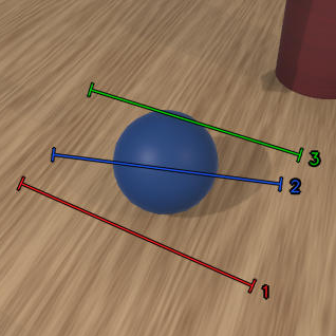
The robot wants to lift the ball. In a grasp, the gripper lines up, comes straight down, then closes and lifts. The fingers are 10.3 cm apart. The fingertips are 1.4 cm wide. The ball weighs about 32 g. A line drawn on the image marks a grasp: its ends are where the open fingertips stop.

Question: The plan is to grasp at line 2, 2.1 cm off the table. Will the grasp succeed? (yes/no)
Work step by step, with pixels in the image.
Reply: Open fingertips: (53, 154) and (280, 184)
Way in: clear.
The fingers overlap it by 2.6 cm from their tips.
Width at the pads: 4.6 cm
Once gripped, the pads press on it head-on.
Weight: about 32 g
Center of mass: (164, 162), 0.2 cm horizontally from the middle of where it's gripped
The pads can hold that.
Answer: yes
